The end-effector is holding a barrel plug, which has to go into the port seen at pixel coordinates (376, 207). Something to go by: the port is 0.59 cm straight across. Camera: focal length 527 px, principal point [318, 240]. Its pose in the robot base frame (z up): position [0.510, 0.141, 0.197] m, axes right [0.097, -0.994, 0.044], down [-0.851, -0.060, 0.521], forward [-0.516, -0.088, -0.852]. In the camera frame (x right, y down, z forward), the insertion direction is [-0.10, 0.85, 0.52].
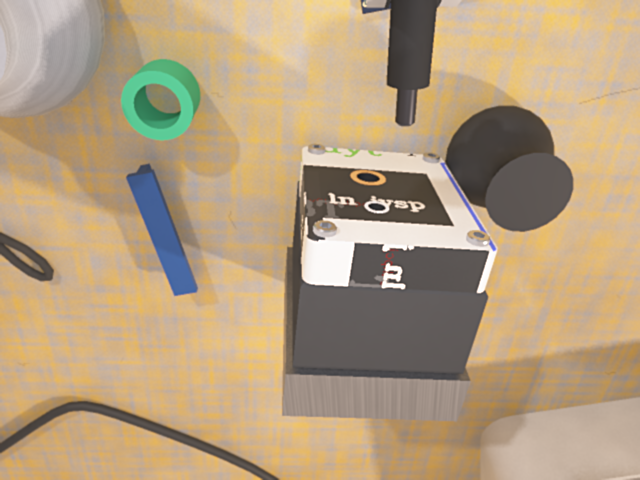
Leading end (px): [404, 124]
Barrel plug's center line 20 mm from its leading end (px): [410, 48]
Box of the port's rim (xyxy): [367, 202, 385, 211]
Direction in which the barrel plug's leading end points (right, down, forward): [0.01, 0.85, 0.52]
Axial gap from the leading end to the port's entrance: 31.7 mm
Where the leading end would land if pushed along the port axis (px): [386, 224]
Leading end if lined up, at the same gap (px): [393, 111]
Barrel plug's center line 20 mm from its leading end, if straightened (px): [418, 49]

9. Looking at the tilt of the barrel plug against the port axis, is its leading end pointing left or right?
Right

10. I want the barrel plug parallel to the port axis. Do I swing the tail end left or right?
Right

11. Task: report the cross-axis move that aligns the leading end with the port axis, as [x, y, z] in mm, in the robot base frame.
[0.0, 1.3, -11.0]

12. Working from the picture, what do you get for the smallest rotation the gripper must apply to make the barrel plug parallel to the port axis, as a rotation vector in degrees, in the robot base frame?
[0, 0, -6]

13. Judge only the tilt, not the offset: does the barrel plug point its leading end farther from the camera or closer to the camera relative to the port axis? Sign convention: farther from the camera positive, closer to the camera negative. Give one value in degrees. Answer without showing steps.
1

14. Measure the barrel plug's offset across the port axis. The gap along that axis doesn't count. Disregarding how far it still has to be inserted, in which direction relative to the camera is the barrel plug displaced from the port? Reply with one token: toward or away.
toward

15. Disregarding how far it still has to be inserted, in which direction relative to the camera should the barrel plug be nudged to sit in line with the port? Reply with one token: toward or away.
away

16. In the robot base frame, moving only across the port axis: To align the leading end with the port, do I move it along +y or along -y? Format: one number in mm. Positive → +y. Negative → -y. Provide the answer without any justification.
1.3

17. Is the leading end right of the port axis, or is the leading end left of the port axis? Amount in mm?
3.8 mm right

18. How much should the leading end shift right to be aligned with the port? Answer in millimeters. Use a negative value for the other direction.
-3.8
